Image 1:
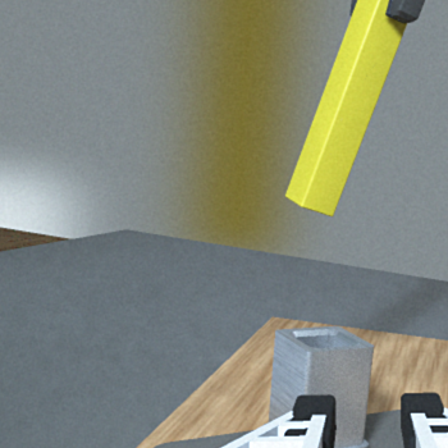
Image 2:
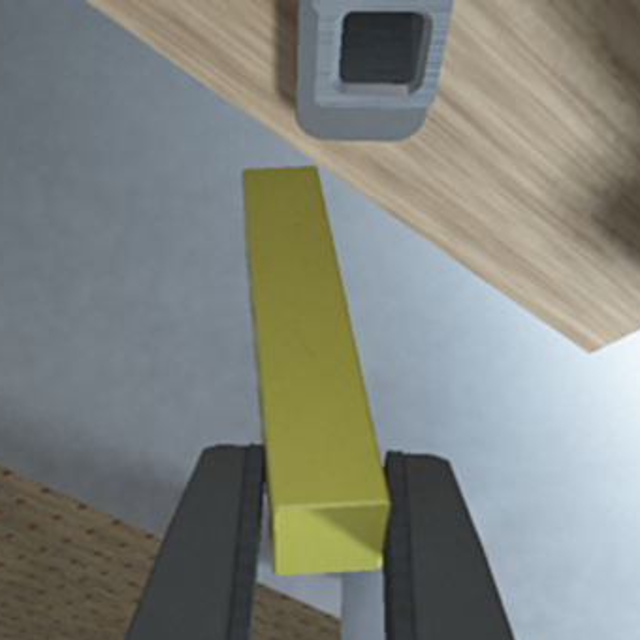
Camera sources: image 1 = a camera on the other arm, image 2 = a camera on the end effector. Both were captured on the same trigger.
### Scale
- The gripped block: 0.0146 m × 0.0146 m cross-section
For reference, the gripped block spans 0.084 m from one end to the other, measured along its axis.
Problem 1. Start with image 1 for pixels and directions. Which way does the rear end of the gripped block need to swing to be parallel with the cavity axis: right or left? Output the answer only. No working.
Left
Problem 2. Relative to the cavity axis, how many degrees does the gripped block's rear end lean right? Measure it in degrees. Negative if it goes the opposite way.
16
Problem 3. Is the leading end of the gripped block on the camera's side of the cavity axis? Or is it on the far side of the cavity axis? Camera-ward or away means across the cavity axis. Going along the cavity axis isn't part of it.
Far side
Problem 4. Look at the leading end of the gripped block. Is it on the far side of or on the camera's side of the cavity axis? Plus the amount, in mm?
Far side, 17.1 mm
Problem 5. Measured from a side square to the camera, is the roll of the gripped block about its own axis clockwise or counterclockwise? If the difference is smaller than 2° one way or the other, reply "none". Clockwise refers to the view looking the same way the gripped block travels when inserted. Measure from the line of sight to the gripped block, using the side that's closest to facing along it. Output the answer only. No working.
Counterclockwise
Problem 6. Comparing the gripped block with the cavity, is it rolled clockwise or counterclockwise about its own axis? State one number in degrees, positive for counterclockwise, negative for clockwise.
0
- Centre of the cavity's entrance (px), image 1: (324, 338)
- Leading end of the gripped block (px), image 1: (308, 206)
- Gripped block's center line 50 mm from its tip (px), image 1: (357, 77)
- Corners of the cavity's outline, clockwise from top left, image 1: (291, 332), (333, 330), (357, 343), (314, 347)
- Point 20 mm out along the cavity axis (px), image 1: (329, 285)
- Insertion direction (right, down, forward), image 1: [-0.11, 0.96, 0.25]
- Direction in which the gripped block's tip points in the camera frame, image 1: [-0.37, 0.90, 0.20]
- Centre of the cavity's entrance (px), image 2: (379, 54)
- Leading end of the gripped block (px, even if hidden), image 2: (279, 200)
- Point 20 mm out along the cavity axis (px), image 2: (380, 114)
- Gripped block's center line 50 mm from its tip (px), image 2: (303, 367)
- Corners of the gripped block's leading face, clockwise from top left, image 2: (243, 169), (315, 166), (313, 229), (245, 233)
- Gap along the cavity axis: 45.5 mm
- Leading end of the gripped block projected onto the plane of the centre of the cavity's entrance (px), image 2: (290, 54)
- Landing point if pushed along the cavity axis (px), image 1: (298, 323)
